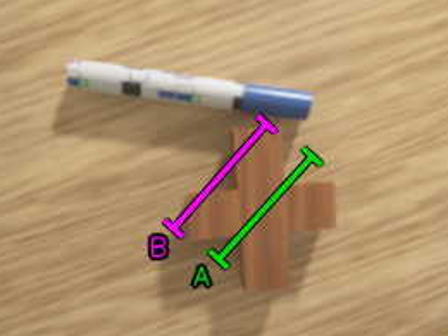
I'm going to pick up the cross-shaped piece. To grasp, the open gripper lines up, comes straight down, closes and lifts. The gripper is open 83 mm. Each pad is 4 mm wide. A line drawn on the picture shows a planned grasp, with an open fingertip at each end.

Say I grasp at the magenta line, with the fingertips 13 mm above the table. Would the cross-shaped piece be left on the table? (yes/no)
yes
